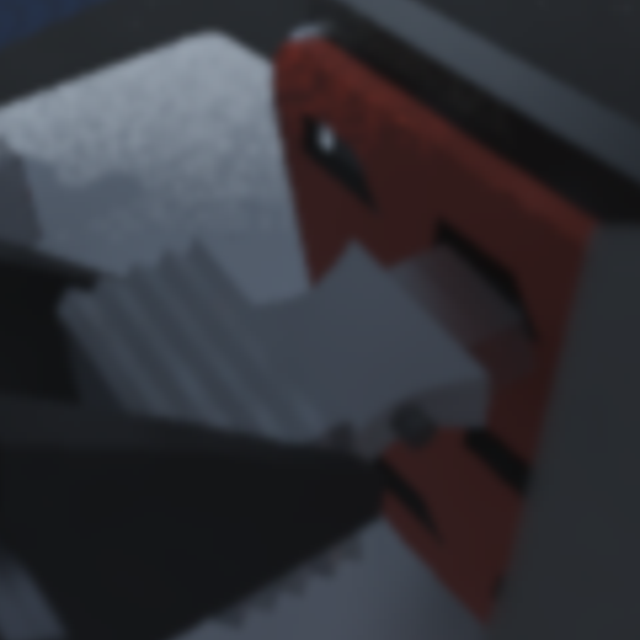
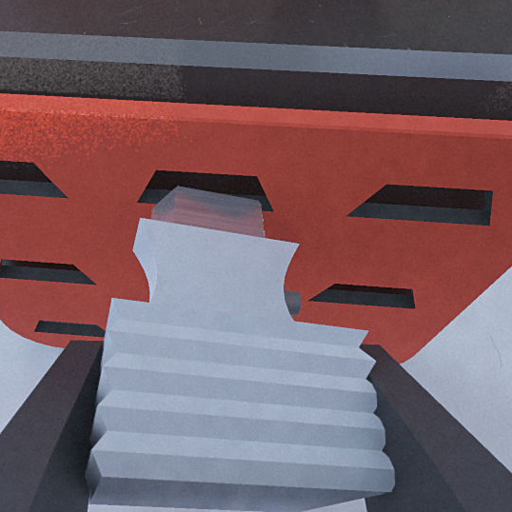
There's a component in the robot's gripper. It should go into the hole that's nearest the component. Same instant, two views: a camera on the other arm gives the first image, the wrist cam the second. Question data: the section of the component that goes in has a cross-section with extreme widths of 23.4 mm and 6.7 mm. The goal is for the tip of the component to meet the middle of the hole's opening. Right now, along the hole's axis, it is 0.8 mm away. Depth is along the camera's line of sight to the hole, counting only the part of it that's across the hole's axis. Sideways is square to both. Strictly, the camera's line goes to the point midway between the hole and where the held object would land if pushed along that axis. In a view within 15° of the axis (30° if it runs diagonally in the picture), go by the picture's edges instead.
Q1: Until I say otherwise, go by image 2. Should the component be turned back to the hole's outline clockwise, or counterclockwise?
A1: counterclockwise
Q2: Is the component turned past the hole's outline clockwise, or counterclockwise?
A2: clockwise
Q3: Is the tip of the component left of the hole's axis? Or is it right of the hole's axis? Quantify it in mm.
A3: 1.8 mm right
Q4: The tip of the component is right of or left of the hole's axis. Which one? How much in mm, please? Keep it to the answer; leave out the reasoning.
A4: 1.8 mm right
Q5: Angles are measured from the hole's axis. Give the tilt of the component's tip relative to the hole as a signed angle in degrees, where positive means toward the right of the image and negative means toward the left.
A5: -4°
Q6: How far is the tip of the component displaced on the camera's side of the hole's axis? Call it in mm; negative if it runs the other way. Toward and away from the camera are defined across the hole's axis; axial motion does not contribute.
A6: -2.7
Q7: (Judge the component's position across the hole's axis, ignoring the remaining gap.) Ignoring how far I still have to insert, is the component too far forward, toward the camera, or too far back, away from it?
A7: It's too far back.
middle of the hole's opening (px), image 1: (478, 272)
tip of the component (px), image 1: (483, 297)
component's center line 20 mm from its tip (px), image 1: (355, 361)
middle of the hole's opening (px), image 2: (205, 190)
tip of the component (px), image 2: (213, 204)
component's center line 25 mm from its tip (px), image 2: (216, 318)
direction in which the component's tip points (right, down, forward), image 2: [0.01, -0.81, 0.58]
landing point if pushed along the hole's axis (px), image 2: (214, 201)
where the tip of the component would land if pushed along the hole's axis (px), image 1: (488, 295)
